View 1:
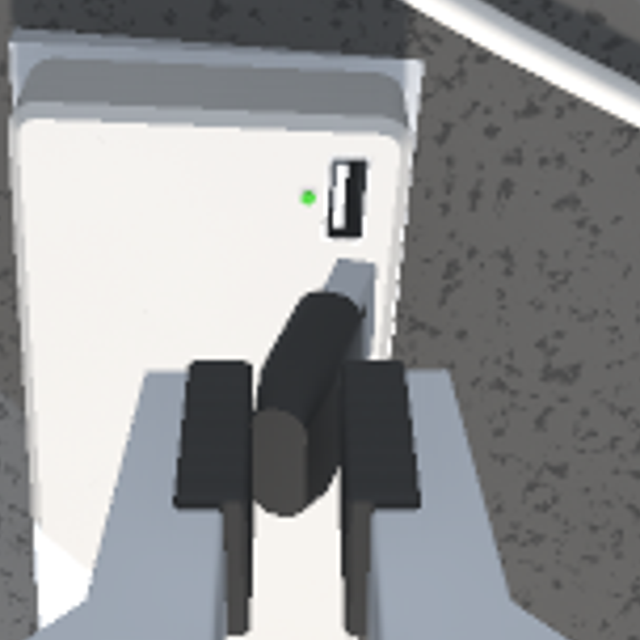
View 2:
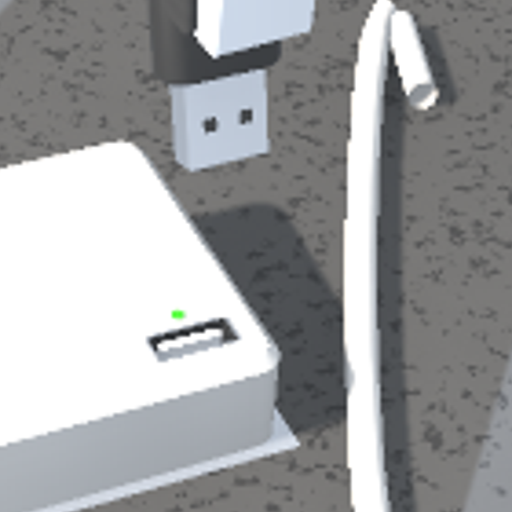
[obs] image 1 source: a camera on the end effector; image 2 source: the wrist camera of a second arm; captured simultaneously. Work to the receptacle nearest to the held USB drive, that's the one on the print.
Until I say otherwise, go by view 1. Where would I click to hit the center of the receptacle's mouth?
[346, 199]
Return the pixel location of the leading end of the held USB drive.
[356, 304]
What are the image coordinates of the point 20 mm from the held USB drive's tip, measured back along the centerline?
[310, 399]
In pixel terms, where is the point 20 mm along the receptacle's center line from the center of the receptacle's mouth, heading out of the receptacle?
[352, 277]
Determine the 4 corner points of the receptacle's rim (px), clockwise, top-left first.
[331, 157], [368, 159], [360, 239], [325, 237]
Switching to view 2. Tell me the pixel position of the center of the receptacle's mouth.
[192, 338]
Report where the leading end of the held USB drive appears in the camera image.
[221, 157]
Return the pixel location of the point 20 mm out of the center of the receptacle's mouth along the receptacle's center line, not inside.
[198, 227]
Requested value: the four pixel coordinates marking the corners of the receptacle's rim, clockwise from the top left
[146, 338], [224, 317], [239, 339], [160, 360]
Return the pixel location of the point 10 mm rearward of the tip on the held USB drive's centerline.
[218, 83]
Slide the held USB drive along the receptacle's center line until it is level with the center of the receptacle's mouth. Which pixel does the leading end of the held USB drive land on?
[211, 333]
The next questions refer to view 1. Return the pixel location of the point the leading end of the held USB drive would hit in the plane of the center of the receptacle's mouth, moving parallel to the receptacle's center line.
[347, 180]
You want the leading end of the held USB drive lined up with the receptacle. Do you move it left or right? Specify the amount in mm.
0 mm
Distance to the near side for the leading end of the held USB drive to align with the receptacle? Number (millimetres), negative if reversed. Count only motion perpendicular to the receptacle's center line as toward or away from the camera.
-3
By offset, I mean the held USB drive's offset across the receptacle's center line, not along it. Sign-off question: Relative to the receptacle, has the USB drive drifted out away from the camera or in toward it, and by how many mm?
In toward the camera, 3 mm
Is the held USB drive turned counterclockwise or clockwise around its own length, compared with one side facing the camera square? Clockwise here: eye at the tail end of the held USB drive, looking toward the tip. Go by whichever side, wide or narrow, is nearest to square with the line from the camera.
counterclockwise
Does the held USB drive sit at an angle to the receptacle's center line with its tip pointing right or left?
right
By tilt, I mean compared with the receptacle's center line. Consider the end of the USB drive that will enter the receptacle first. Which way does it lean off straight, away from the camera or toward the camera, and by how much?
Away from the camera, 4°
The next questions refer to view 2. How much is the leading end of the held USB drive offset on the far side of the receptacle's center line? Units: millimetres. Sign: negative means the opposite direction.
1
